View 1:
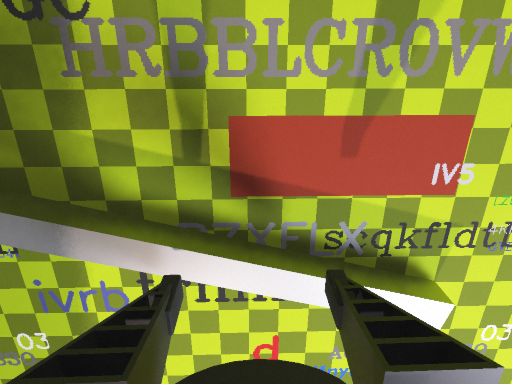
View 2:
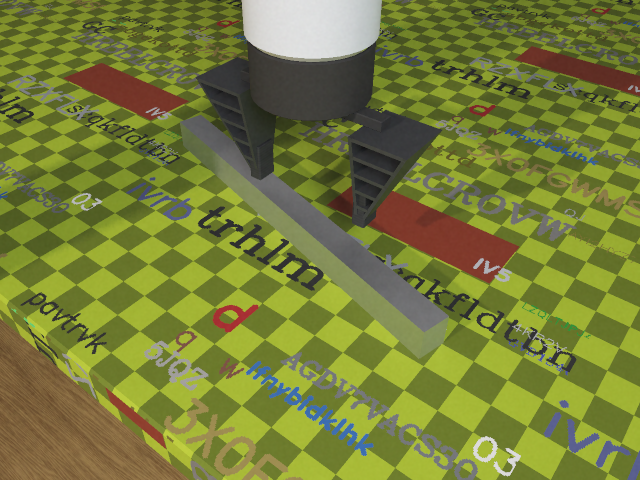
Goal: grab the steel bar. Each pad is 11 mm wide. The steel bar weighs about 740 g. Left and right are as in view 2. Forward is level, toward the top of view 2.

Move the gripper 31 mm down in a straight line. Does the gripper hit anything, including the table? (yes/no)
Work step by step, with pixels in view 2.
Path of the gripper's tip: (310, 195) to (310, 235)
Height above the table: 31 mm to 0 mm
After 12 mm, a finger hits the steel bar at (262, 194).
Answer: yes
